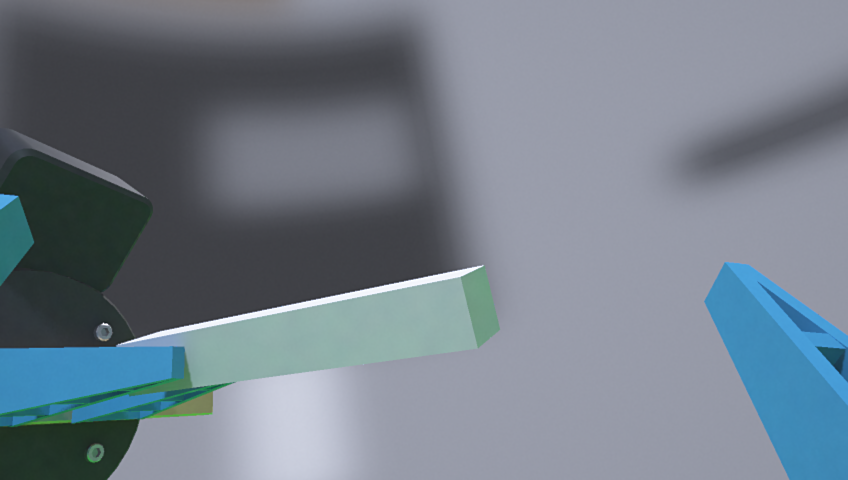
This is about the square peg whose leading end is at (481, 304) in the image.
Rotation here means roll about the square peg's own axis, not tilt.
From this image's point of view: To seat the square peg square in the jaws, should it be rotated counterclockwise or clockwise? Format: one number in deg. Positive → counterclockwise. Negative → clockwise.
-19
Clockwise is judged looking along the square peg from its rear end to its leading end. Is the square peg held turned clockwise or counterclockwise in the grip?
Clockwise
